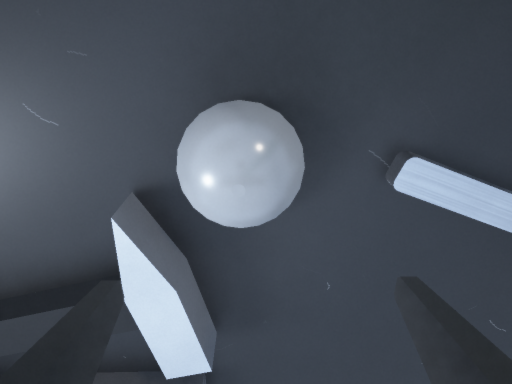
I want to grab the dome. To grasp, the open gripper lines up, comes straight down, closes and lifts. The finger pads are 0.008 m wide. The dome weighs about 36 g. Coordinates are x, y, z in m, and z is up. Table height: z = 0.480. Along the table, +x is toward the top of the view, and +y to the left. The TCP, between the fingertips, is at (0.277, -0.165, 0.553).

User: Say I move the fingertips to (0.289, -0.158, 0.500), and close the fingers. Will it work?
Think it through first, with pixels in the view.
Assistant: Open fingertips: (147, 180) and (335, 178)
Their height above the table: 0.020 m
Way in: clear.
The fingers overlap it by 0.011 m from their tips.
They meet a corner or a slope.
That's too steep for friction to hold.
Answer: No

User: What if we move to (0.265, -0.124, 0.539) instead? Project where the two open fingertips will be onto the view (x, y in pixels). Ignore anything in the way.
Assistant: (25, 288) and (256, 285)

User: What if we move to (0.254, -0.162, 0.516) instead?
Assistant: (156, 271) and (345, 269)

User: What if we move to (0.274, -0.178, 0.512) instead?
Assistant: (191, 226) and (385, 223)

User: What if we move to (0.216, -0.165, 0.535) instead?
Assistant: (162, 371) and (352, 368)

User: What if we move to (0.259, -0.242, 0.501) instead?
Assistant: (334, 241) and (507, 239)

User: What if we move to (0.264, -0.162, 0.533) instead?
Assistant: (140, 278) and (359, 276)
